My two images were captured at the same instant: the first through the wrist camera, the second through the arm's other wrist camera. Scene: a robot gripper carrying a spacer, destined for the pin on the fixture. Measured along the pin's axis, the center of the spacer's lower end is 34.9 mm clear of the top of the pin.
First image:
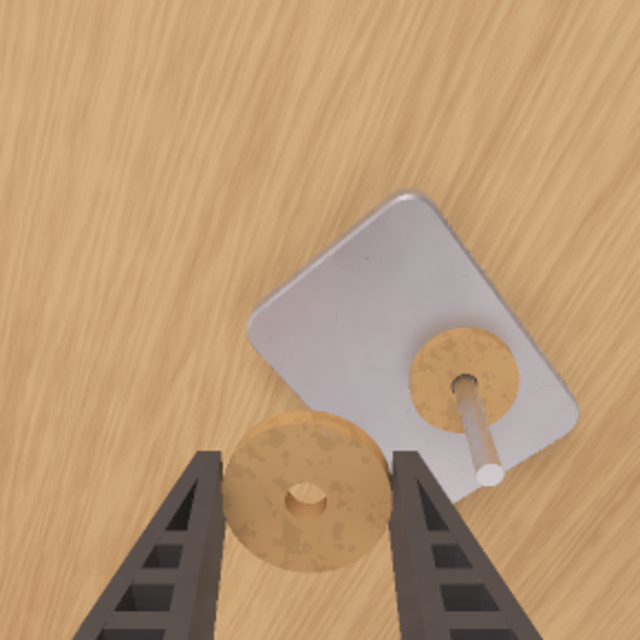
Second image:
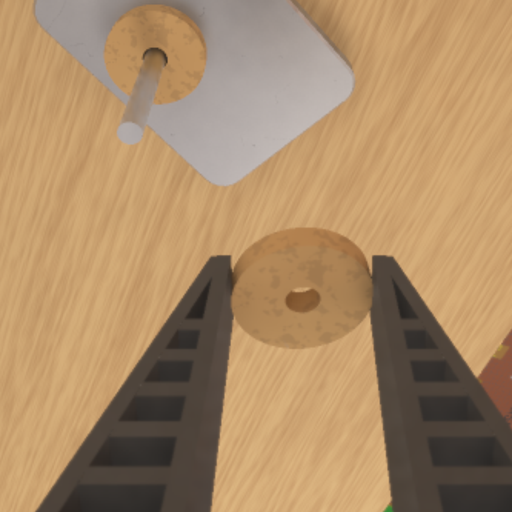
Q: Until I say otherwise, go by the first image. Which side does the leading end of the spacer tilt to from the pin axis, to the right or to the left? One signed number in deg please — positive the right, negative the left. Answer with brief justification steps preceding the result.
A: Leading end at (308, 485)
10 mm back along its center line: (303, 512)
If it were straight, that would be at (306, 516)
The difference has a component of 1.8 px to the left
At about 5.72 px/mm, that's 1.8 / 5.72 = 0.3 mm
Its back end leans asin(0.3 / 10) = 2° that way, so its leading end points to the right
Answer: 2

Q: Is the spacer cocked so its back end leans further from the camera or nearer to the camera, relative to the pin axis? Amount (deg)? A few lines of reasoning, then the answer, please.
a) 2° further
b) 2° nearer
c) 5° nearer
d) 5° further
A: If it were straight, the spacer would be seen about 33° from end-on
It's seen about 28° from end-on
Its back end leans 33 - 28 = 5° nearer to the camera, so its leading end points further from the camera
Answer: c

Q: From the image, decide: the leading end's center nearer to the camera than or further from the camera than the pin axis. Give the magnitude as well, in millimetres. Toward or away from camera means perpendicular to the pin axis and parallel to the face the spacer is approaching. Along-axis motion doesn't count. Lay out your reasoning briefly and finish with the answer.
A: The first image: leading end at (308, 485), pin at (490, 475)
The second image: leading end at (300, 279), pin at (129, 133)
Let g be the gap along the axis, d the offset away from the first image's camera, and s the offset to the right in the first image
s ≈ -36.9 mm
In the first image it looks -6.9 mm out along the axis: 0.55 g + 0.82 d + 0.15 s = -6.9
In the second image it looks 19.0 mm out along the axis: 0.5 g - 0.74 d + 0.46 s = 19.0
Solving: g = 34.9 mm, d = -25.1 mm
Answer: Nearer, 25.1 mm
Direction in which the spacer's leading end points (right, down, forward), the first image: [0.09, -0.47, 0.88]
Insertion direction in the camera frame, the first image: [0.04, -0.54, 0.84]
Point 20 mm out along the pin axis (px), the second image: (115, 175)
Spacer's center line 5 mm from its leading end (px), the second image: (302, 296)
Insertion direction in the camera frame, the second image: [-0.04, -0.47, 0.88]
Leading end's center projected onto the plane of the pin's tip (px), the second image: (295, 193)
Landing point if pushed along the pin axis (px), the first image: (315, 400)

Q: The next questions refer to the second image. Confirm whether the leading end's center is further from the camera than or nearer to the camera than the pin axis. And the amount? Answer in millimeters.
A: Further, 12.0 mm

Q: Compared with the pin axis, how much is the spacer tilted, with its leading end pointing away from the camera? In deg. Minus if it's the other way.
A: -5

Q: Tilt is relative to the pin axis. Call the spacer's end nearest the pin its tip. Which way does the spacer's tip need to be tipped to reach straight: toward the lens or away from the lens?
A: Away from the lens, by 5°.

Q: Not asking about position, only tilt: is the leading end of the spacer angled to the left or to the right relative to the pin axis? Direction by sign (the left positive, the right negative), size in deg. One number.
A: 3

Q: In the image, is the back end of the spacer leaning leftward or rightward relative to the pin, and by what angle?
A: Rightward, 3°
